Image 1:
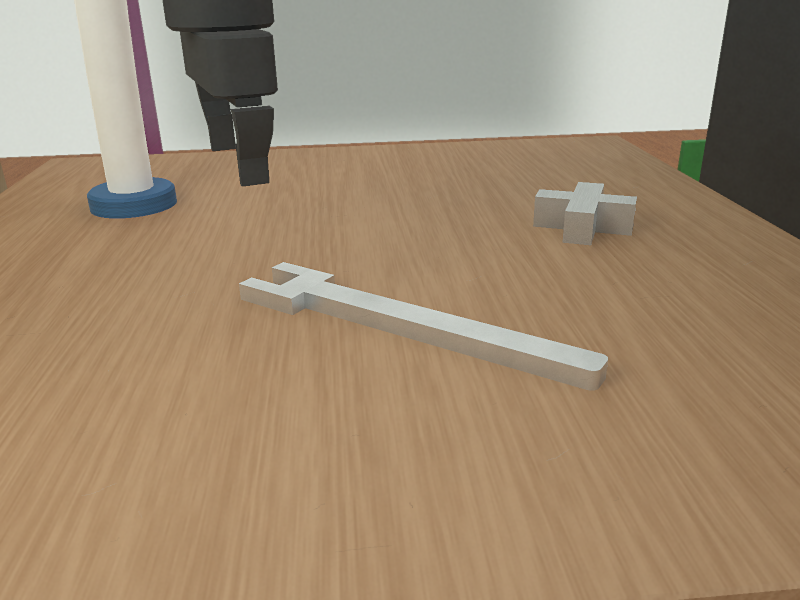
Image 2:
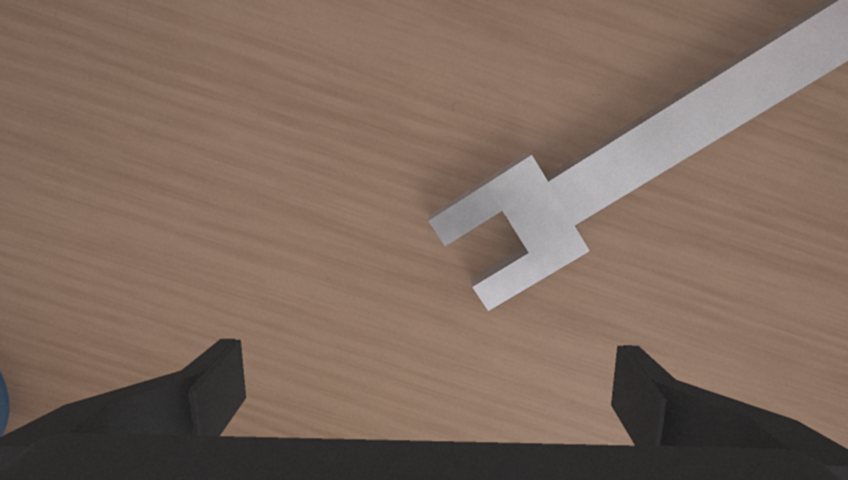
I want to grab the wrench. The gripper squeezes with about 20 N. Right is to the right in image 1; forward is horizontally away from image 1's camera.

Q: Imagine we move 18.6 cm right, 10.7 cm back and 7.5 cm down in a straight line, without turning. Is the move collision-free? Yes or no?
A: Yes
